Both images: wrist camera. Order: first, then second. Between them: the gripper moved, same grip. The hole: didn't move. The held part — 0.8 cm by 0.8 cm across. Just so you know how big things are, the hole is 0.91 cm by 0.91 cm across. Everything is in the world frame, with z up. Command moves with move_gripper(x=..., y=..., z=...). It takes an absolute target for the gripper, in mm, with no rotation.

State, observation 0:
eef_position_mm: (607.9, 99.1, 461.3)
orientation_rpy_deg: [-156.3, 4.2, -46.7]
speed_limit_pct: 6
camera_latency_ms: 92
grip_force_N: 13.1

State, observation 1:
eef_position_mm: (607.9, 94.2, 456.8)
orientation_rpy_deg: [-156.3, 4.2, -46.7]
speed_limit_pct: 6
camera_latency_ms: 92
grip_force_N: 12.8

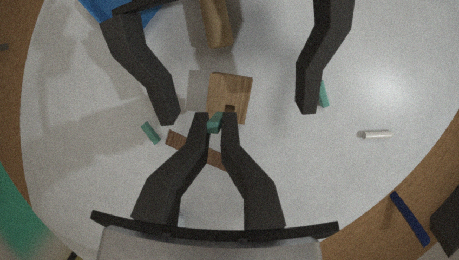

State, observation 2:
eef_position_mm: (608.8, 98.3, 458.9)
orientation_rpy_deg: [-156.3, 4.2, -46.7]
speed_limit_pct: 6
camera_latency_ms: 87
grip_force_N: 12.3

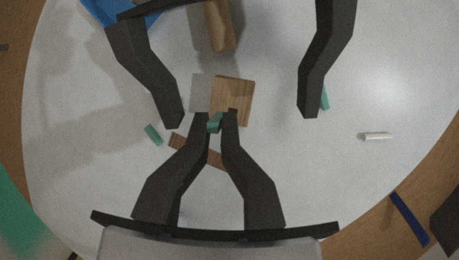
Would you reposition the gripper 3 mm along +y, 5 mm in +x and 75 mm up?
move_gripper(x=613.8, y=101.3, z=533.9)
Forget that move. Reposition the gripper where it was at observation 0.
move_gripper(x=607.9, y=99.1, z=461.3)
